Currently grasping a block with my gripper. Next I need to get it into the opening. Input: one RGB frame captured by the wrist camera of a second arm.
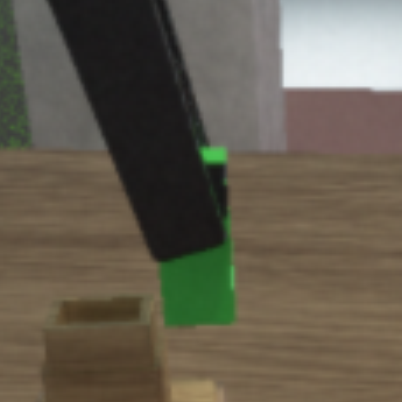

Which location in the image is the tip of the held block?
(201, 316)

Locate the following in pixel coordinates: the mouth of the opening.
(99, 310)

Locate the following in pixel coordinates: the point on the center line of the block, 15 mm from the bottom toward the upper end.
(196, 259)

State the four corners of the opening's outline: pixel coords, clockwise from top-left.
(62, 300), (143, 296), (138, 320), (53, 325)

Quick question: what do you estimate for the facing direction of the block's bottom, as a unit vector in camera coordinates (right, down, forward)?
[0.01, 0.91, 0.42]

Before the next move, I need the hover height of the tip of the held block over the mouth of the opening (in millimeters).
0.2 mm

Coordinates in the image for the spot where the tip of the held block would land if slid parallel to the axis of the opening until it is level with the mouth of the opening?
(201, 316)

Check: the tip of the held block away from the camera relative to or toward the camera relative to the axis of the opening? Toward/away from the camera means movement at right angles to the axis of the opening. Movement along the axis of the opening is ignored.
Toward

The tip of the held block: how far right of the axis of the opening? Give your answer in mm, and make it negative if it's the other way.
24.8

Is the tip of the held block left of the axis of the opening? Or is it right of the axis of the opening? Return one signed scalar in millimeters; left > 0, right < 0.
-24.8

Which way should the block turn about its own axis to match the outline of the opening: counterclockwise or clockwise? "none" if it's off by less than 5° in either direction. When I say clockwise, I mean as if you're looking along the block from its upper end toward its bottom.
none

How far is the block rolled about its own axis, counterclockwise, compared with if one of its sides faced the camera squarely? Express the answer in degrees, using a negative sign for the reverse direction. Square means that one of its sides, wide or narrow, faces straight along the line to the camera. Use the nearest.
-3.7
